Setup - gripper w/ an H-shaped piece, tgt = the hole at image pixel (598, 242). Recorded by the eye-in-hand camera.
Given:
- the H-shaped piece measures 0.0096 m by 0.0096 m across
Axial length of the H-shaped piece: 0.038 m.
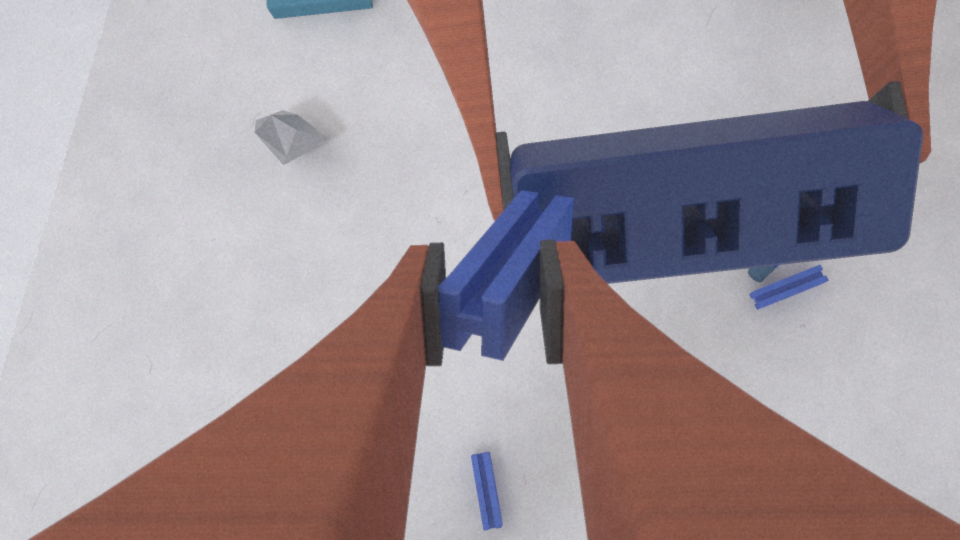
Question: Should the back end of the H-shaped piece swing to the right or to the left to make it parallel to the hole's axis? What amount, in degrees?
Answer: right, 20 degrees
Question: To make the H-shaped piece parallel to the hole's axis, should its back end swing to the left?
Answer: no
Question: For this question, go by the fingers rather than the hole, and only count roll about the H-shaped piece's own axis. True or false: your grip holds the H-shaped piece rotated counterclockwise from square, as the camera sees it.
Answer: False
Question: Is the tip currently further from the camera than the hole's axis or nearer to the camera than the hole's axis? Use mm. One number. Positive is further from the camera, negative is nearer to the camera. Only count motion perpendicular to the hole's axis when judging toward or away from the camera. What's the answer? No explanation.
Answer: -10.1
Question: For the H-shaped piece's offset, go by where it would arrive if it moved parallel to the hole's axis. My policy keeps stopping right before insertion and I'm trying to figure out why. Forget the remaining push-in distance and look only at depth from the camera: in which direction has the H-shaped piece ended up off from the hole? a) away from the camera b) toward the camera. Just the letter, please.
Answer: b
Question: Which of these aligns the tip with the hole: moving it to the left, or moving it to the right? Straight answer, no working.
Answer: right
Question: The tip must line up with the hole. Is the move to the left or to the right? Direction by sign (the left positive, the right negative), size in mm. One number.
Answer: -8.1
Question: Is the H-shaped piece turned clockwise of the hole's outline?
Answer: Yes.
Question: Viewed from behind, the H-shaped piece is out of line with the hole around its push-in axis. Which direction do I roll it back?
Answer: Counterclockwise
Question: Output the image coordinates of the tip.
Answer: (546, 218)
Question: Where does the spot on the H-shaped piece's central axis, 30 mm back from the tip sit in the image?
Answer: (490, 297)
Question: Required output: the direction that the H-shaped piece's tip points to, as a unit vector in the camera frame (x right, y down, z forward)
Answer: [0.36, -0.44, 0.82]
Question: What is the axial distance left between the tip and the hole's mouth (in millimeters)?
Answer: 5.8 mm
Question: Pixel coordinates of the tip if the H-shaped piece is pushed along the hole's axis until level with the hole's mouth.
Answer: (544, 206)
